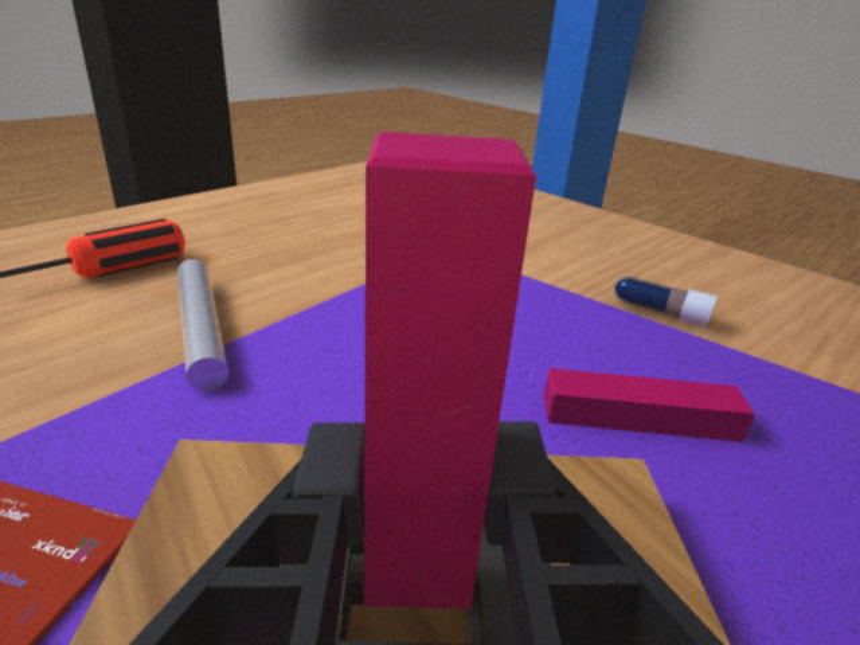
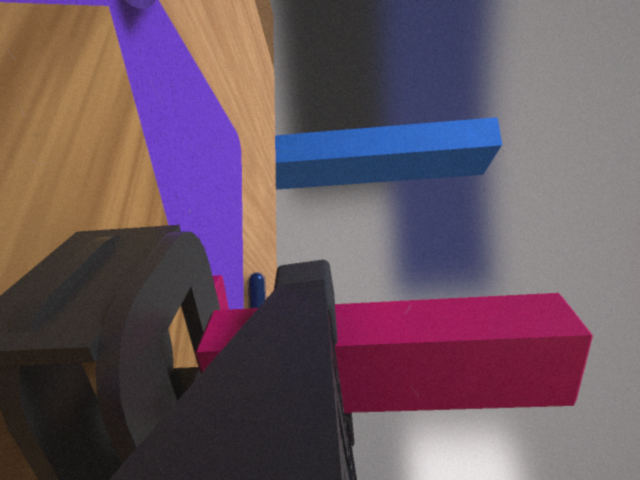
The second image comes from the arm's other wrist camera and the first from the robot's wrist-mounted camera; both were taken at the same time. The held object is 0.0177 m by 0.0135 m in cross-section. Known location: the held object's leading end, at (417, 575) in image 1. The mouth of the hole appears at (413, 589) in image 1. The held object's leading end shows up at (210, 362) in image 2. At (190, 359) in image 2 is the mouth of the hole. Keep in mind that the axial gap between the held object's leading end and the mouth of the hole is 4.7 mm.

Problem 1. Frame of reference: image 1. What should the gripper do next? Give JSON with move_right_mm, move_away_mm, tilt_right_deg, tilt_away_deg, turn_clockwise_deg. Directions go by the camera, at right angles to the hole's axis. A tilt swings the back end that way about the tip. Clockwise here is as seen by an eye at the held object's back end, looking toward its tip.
{"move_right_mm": -0.6, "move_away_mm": 0.7, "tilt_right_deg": 0, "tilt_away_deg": 0, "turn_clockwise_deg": 0}
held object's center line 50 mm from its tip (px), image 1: (435, 331)
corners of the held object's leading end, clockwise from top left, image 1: (374, 546), (460, 549), (464, 607), (369, 604)
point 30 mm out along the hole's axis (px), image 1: (422, 464)
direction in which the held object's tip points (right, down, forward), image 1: [-0.06, 0.86, 0.51]
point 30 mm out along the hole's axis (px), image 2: (328, 353)
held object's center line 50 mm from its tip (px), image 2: (448, 352)
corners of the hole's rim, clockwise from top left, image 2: (191, 285), (213, 368), (189, 437), (158, 346)
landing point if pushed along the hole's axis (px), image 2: (189, 363)
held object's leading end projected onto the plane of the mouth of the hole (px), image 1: (416, 592)
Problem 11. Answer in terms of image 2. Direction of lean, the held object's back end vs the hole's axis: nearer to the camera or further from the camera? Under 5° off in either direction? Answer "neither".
neither
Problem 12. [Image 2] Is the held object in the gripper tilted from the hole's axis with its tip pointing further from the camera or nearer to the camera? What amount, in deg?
0°
